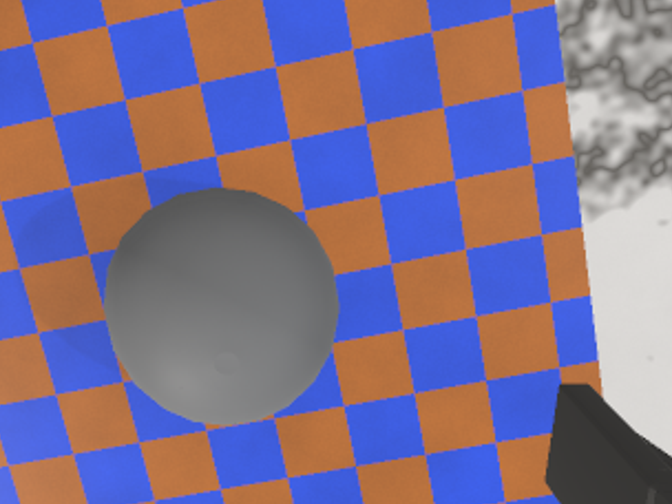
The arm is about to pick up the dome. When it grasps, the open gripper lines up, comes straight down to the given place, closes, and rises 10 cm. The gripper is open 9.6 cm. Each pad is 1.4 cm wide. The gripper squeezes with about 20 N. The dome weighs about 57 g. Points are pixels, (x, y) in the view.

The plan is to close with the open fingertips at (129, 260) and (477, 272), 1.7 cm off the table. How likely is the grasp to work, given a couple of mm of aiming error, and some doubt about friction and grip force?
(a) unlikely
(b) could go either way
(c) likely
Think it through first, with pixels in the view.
Way in: a finger hits the dome at (127, 291).
Answer: a
